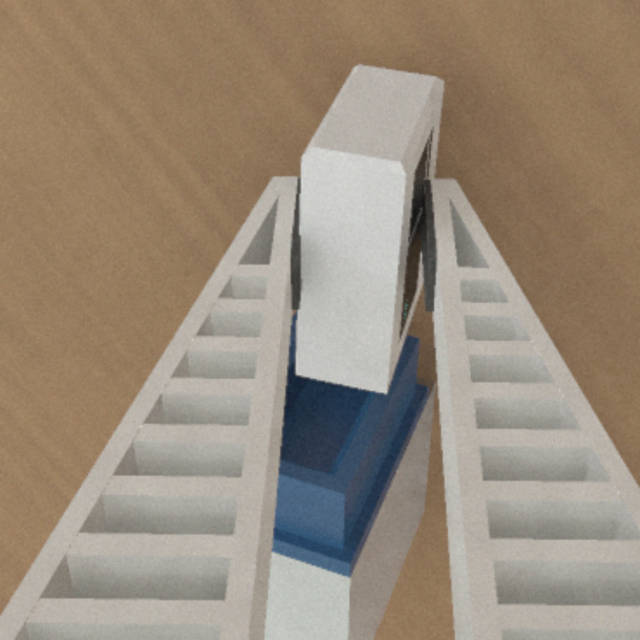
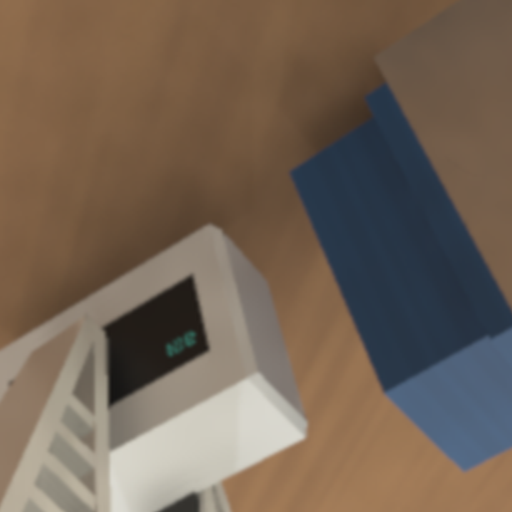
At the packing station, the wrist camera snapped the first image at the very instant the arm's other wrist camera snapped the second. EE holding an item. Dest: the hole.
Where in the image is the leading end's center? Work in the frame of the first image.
(363, 330)

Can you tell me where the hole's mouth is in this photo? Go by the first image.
(319, 390)

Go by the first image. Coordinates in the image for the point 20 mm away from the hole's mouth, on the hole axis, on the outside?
(320, 300)

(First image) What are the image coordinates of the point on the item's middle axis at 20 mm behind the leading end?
(369, 231)

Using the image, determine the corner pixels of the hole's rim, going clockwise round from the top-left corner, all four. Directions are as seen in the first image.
(311, 326), (389, 346), (328, 466), (241, 439)

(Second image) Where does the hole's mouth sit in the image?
(374, 318)

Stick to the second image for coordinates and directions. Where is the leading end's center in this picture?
(262, 322)

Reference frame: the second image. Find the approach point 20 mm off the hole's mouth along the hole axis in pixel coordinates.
(245, 393)

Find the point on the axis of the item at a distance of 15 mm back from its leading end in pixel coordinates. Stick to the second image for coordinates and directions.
(168, 375)

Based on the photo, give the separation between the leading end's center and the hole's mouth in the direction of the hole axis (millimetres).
12.3

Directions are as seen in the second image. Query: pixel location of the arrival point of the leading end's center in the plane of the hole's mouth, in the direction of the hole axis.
(343, 274)

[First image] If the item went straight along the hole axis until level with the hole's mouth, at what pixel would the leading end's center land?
(360, 385)

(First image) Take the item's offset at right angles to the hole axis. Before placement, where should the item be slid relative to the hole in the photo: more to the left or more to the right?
It should be slid more to the left.

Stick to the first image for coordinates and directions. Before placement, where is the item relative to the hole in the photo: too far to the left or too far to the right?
It's too far to the right.

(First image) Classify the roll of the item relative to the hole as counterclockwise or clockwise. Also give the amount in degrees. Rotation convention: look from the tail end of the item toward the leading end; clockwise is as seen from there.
6 degrees counterclockwise

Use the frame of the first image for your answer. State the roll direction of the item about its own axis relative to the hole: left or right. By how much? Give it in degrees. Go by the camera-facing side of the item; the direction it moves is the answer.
6 degrees right

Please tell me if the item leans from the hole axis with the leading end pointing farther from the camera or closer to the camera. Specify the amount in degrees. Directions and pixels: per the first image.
1 degree closer

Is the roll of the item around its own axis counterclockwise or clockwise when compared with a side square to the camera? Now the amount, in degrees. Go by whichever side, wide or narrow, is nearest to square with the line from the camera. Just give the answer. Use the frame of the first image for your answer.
11 degrees clockwise

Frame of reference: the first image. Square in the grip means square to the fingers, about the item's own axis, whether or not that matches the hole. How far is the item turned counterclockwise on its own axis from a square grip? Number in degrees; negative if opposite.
-13

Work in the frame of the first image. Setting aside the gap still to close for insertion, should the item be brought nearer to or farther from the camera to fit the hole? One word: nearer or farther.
nearer

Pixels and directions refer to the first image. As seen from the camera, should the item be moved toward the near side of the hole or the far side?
near

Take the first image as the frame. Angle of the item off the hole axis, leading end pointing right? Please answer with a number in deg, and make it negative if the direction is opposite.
-1

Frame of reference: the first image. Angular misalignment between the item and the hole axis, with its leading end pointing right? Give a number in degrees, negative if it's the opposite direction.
-1

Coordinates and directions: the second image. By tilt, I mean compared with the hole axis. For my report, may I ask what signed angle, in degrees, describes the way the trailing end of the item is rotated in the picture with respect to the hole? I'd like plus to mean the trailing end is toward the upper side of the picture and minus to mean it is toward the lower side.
+2°

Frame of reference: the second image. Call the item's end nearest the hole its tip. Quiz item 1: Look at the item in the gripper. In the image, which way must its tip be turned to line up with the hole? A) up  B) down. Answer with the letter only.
A
